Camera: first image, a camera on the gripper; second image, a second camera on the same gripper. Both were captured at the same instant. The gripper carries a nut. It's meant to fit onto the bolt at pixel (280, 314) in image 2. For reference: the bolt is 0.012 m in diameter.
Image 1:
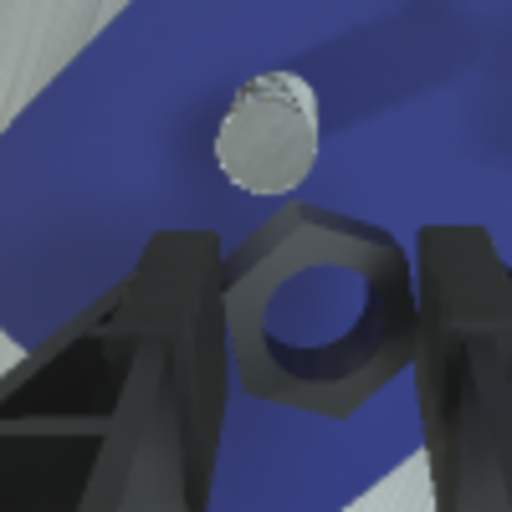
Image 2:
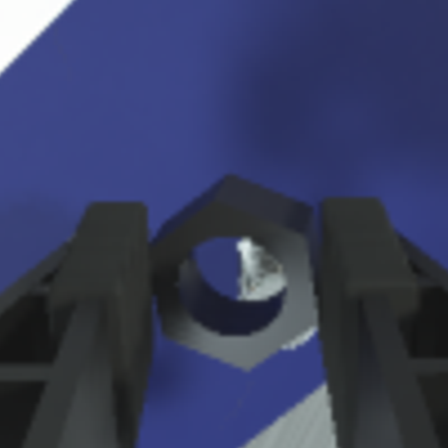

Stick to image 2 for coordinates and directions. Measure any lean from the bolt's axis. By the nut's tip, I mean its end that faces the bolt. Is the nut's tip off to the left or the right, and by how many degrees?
The right, 9°
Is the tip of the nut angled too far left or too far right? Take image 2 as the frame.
Too far right
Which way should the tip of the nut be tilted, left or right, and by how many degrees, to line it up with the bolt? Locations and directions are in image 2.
Left, 9 degrees
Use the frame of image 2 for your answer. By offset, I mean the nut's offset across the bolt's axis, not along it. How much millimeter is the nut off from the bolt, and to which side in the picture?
4.3 mm to the left
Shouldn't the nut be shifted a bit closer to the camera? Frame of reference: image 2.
No
